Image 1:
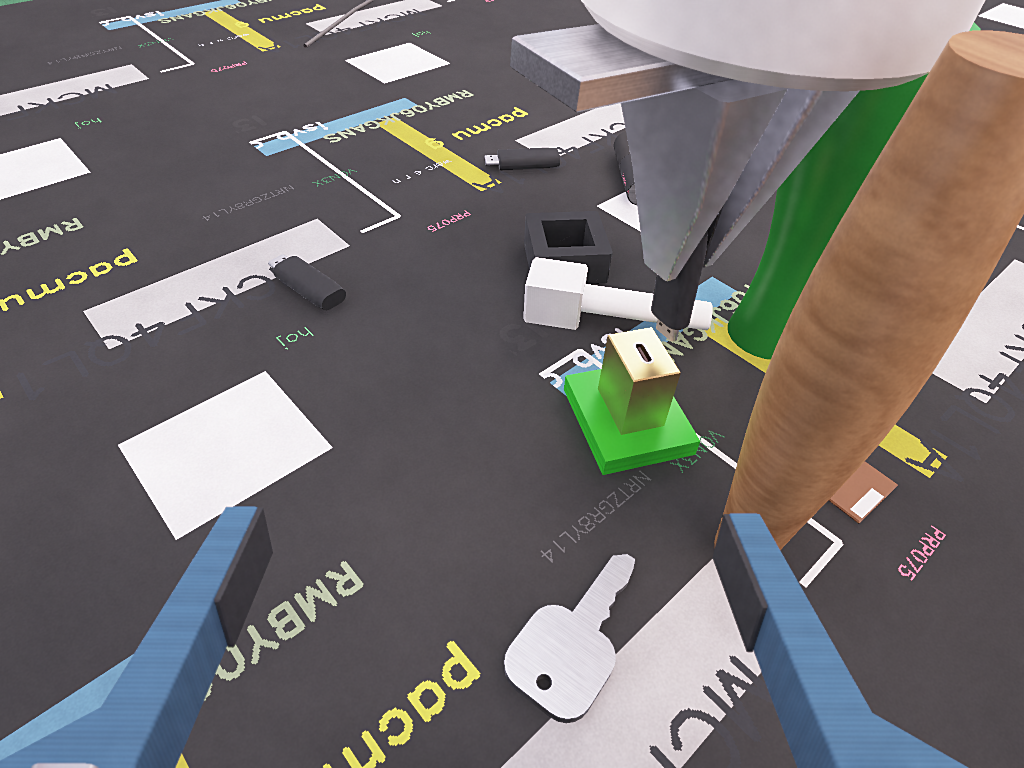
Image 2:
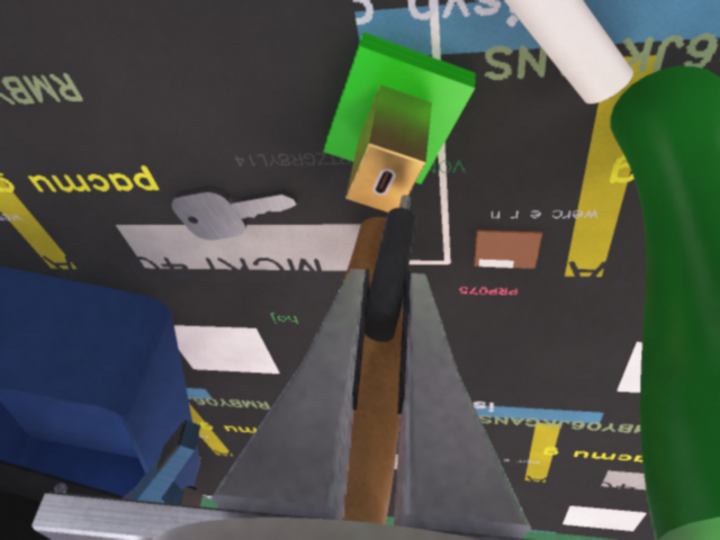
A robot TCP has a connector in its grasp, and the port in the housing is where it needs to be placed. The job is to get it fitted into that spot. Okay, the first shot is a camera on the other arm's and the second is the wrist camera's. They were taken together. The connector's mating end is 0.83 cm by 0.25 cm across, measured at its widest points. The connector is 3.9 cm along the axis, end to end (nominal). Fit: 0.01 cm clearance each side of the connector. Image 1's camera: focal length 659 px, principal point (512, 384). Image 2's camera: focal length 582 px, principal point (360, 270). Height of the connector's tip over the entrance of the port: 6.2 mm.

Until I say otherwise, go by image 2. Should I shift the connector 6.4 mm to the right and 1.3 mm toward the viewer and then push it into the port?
No. That move goes the wrong way. Tilt the connector's tail end 3 degrees to the right, pivoting on its leading end. Roll it 17 degrees clockwise, as seen from its tail end. Move the connector 6.4 mm to the left and 1.3 mm toward the viewer. Then guide it straight in.
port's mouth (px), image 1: (643, 352)
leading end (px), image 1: (666, 333)
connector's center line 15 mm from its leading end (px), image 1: (673, 296)
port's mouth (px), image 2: (383, 182)
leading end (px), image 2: (405, 205)
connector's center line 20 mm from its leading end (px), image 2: (392, 263)
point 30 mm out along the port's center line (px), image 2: (369, 270)
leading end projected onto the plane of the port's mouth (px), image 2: (407, 189)
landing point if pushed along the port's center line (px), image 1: (662, 348)
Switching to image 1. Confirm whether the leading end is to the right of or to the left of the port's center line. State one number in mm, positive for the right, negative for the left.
5.3
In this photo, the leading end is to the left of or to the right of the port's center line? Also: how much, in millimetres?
5.3 mm right
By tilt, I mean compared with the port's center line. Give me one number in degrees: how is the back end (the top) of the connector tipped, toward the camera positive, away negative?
+2°
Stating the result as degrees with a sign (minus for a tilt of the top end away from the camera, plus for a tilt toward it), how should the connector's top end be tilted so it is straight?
-2°
